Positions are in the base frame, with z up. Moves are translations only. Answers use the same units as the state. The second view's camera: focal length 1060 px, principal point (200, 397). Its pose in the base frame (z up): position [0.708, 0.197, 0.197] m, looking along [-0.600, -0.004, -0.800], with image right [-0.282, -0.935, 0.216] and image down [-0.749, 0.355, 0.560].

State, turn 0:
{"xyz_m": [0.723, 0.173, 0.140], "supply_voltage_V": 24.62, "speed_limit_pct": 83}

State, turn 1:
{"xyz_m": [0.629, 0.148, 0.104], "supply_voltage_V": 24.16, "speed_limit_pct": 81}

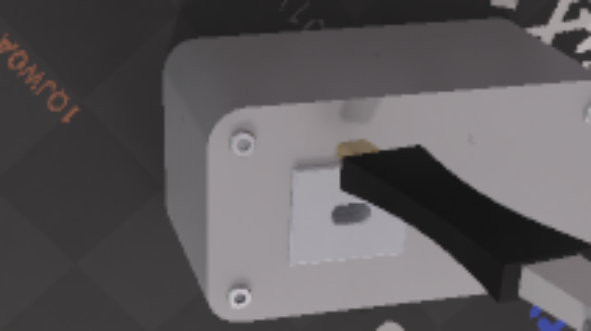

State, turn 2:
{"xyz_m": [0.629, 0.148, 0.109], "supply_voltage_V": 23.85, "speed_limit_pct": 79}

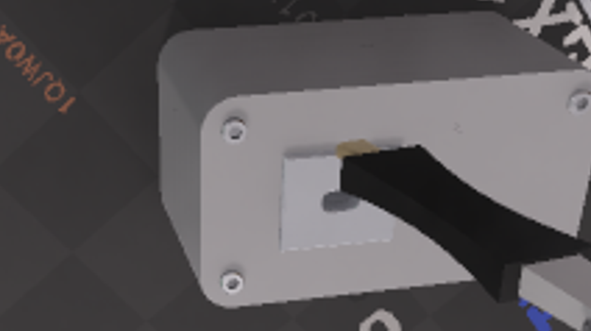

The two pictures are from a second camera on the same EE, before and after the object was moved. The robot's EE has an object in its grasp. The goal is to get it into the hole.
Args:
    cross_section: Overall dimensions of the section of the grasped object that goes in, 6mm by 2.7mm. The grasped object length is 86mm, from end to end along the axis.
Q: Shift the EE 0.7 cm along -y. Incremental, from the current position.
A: [0.000, -0.007, 0.000]

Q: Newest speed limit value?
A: 79%
